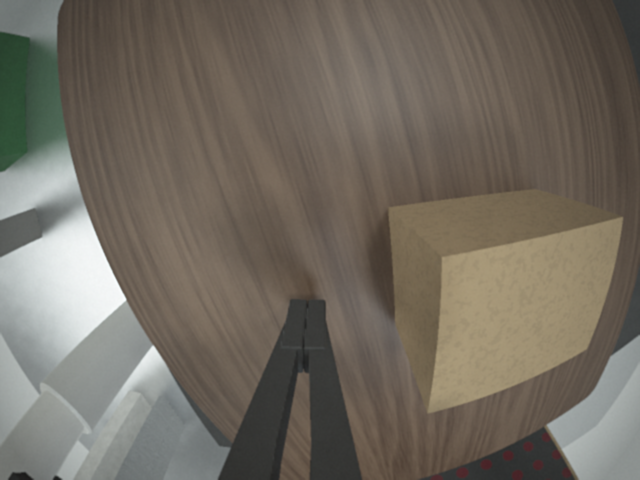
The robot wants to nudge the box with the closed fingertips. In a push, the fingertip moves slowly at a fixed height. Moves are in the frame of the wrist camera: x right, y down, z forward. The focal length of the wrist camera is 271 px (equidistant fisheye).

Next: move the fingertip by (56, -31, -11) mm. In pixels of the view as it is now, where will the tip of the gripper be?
(433, 246)

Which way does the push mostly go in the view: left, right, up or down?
right

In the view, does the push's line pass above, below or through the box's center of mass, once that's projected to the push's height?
Above it

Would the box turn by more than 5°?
Yes

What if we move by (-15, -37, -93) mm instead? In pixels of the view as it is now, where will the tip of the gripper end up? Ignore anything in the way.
(155, 209)
